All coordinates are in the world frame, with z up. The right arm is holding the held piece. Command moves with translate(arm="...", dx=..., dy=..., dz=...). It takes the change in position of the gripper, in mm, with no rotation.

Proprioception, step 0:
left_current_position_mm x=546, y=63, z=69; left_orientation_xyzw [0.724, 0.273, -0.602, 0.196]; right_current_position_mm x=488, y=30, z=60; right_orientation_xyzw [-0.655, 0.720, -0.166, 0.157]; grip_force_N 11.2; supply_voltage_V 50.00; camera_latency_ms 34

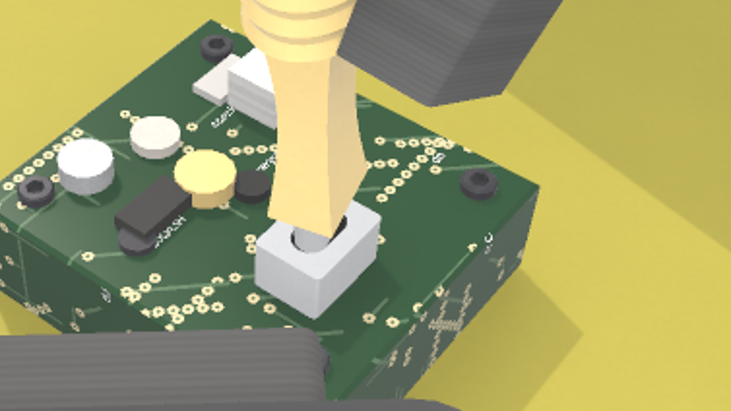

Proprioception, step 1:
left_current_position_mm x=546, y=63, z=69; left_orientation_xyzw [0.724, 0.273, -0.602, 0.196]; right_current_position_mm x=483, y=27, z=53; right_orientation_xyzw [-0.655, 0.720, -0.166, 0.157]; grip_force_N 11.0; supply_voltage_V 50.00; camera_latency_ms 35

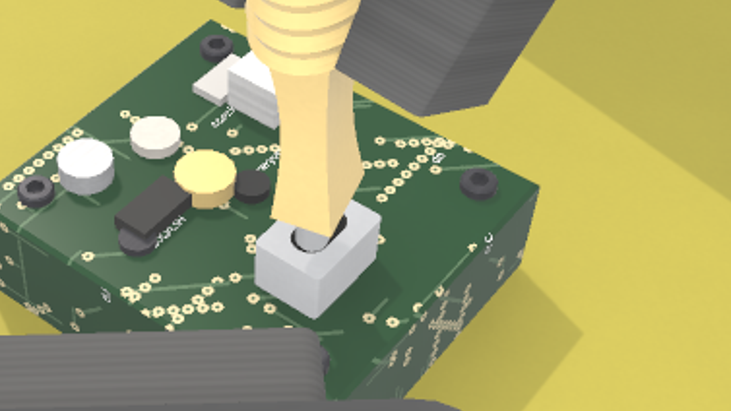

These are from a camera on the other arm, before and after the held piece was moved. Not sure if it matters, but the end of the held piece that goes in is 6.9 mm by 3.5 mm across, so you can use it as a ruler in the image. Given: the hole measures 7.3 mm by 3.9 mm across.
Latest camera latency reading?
35 ms
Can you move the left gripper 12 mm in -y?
translate(arm="left", dx=0, dy=-12, dz=0)
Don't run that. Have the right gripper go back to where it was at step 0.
translate(arm="right", dx=5, dy=3, dz=7)
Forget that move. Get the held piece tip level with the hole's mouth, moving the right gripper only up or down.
translate(arm="right", dx=0, dy=0, dz=-3)
